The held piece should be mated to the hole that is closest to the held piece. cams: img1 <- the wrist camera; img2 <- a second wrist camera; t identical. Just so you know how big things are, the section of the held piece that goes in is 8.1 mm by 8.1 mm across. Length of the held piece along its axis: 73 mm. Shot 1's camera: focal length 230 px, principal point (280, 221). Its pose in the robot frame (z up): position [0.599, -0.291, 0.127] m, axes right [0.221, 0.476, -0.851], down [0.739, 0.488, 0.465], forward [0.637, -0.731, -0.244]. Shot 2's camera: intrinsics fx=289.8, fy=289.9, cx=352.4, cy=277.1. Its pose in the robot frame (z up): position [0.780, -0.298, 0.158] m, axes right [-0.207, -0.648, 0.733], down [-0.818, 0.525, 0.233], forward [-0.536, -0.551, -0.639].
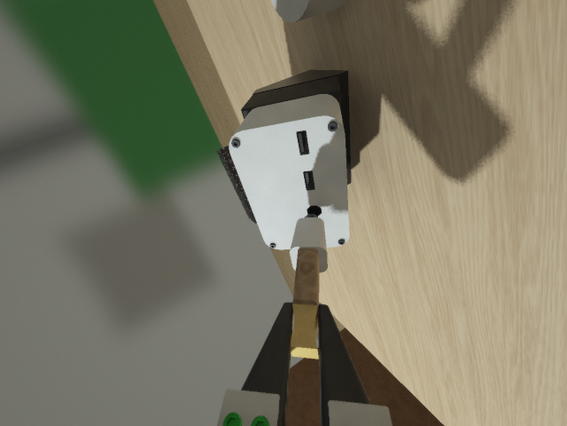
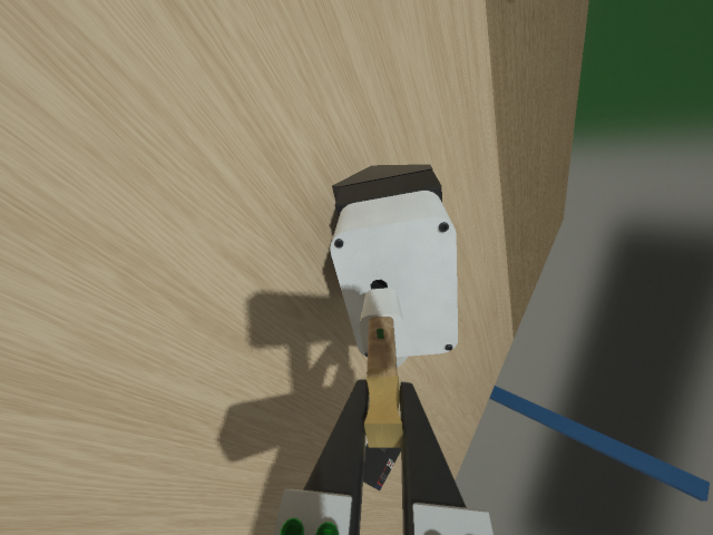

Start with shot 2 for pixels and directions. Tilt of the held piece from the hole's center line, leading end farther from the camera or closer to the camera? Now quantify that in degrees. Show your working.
If it were straight, the held piece would be seen about 37° from end-on
It's seen about 34° from end-on
Its rear end leans 37 - 34 = 3° closer to the camera, so its leading end points farther from the camera
So: farther, 3 degrees
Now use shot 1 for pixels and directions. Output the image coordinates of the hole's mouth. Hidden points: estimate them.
(314, 211)
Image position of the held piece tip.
(311, 218)
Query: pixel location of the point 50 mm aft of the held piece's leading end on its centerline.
(307, 296)
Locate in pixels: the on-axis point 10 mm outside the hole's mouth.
(313, 222)
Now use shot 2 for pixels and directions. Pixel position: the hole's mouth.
(379, 286)
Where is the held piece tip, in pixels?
(382, 294)
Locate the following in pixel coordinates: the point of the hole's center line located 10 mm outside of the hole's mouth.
(378, 298)
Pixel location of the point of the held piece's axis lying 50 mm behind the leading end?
(383, 373)
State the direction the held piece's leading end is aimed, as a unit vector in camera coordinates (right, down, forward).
[0.08, -0.52, 0.85]
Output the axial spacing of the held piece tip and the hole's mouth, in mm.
7.0 mm
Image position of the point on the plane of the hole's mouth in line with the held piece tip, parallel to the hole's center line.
(382, 286)
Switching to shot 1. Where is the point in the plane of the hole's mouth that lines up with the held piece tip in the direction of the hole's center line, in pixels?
(311, 211)
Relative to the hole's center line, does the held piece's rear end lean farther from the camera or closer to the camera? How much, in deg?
farther, 3 degrees
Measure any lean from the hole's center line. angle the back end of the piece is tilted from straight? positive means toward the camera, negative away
-3°
